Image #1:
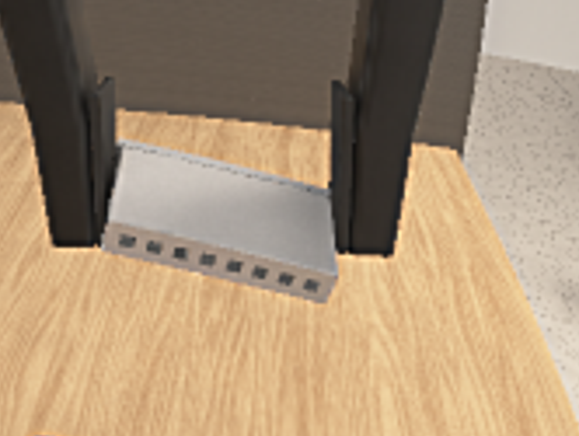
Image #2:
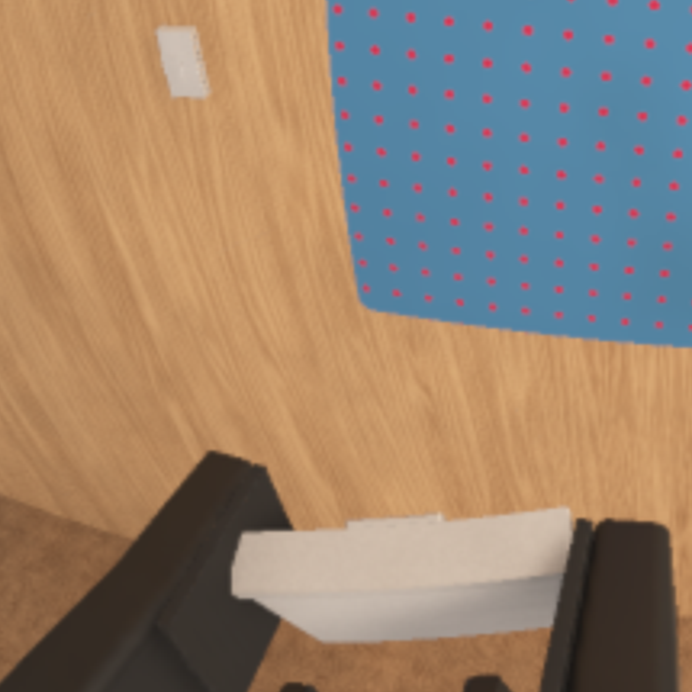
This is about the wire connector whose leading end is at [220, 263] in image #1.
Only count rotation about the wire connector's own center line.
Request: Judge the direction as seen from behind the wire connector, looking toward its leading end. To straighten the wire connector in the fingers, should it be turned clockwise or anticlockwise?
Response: clockwise

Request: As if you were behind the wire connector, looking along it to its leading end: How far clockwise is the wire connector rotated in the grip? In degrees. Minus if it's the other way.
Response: -15.3

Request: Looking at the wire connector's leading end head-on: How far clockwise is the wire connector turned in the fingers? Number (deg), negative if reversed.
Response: 15.3

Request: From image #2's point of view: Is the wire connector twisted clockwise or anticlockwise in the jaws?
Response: anticlockwise

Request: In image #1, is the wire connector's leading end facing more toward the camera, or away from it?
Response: toward
